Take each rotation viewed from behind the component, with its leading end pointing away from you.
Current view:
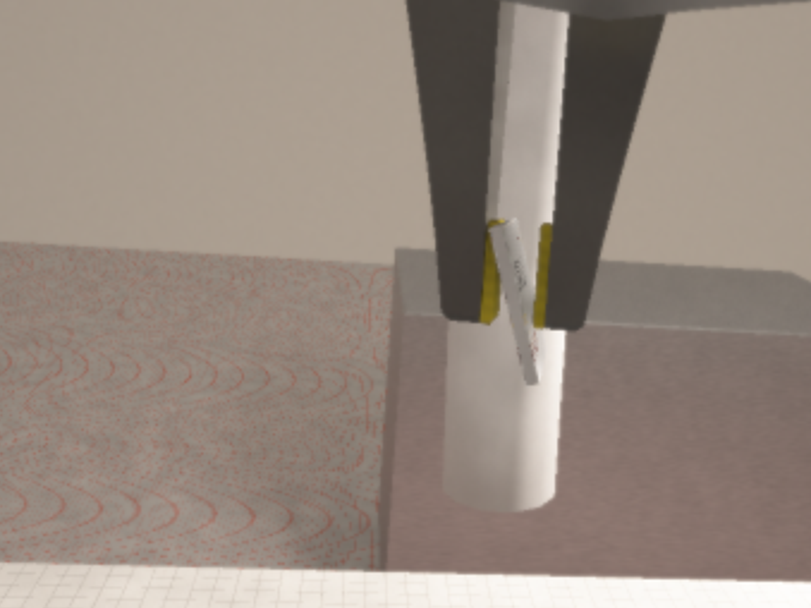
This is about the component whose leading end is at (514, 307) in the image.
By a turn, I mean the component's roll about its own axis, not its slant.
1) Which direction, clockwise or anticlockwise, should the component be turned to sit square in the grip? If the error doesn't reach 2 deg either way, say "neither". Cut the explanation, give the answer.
Anticlockwise
